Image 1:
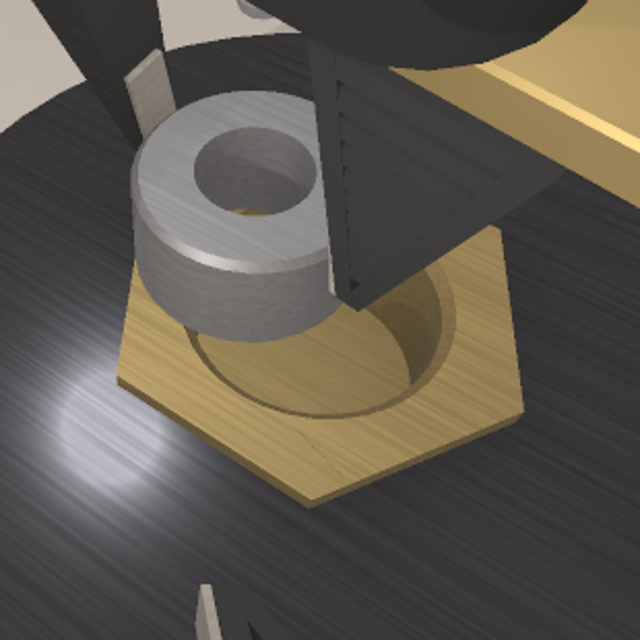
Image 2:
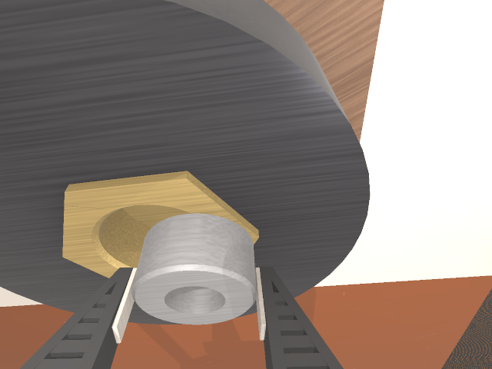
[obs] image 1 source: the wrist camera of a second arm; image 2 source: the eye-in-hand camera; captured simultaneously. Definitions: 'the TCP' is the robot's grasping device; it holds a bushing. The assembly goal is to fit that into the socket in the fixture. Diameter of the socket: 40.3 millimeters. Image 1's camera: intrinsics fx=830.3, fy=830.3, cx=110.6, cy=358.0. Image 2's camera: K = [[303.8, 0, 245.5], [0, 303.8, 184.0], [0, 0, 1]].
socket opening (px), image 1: (315, 299)
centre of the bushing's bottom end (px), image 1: (245, 249)
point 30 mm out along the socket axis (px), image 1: (348, 164)
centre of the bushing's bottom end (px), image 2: (199, 248)
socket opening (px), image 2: (158, 247)
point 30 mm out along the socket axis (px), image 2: (140, 339)
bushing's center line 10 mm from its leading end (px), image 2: (197, 275)
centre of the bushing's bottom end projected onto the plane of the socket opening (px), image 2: (200, 245)
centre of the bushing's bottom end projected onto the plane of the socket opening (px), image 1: (245, 255)
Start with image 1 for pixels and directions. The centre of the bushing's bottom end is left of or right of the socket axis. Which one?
left
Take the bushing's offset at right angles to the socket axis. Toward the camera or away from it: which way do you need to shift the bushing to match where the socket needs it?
Toward
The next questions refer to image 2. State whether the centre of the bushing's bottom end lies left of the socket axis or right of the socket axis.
right
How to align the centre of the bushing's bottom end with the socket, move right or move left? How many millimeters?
14 mm left
